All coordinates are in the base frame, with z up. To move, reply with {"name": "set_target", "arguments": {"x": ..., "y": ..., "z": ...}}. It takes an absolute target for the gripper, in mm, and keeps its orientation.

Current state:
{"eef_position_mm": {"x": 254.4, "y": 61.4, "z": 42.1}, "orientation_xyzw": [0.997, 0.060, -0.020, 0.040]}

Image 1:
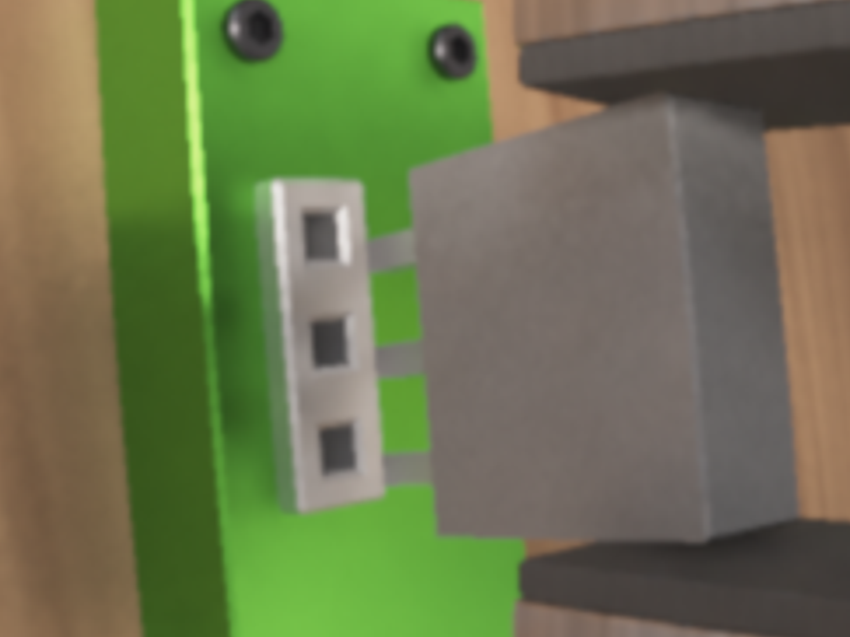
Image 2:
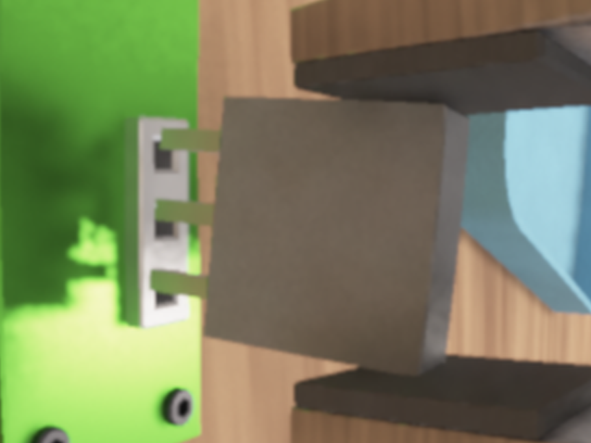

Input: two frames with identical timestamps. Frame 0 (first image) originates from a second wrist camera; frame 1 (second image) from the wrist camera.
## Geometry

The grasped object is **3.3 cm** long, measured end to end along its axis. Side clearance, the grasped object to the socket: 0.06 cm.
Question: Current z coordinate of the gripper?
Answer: 42.1 mm
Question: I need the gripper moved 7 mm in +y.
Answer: {"name": "set_target", "arguments": {"x": 254.4, "y": 68.4, "z": 42.1}}
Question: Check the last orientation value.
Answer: [0.997, 0.060, -0.020, 0.040]
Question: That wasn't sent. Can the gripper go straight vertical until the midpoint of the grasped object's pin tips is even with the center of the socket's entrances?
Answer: {"name": "set_target", "arguments": {"x": 254.4, "y": 61.4, "z": 40.0}}
